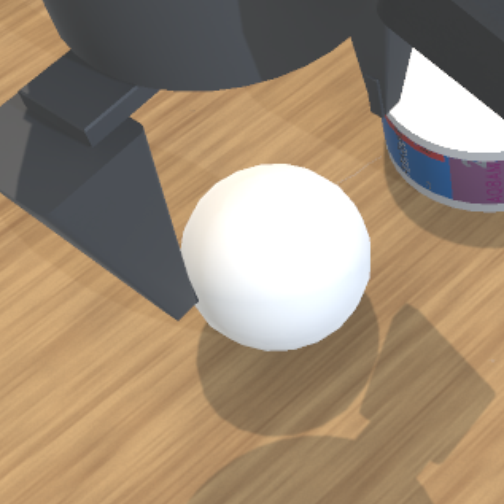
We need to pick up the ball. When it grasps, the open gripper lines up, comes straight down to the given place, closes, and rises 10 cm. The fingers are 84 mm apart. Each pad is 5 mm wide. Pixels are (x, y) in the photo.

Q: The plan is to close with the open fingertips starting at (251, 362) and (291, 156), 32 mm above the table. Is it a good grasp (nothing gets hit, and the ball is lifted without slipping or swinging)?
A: Yes
